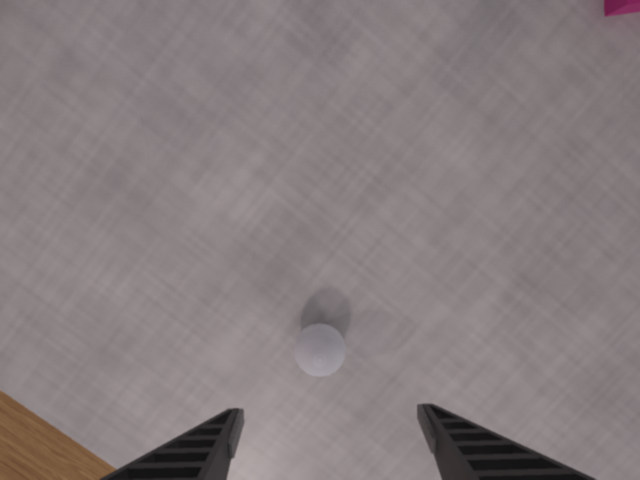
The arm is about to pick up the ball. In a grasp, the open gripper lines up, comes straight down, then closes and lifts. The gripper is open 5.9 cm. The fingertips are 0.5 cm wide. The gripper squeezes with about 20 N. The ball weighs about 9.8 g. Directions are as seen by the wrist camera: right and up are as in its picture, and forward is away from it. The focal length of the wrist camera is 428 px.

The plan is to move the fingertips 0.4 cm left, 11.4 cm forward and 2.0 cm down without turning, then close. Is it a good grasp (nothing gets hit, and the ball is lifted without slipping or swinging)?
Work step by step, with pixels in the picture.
Open fingertips: (270, 371) and (367, 369)
Their height above the table: 2.0 cm
Way in: clear.
The fingers overlap it by 0.9 cm from their tips.
They only catch its edge, so the first finger pushes it aside.
Answer: No.
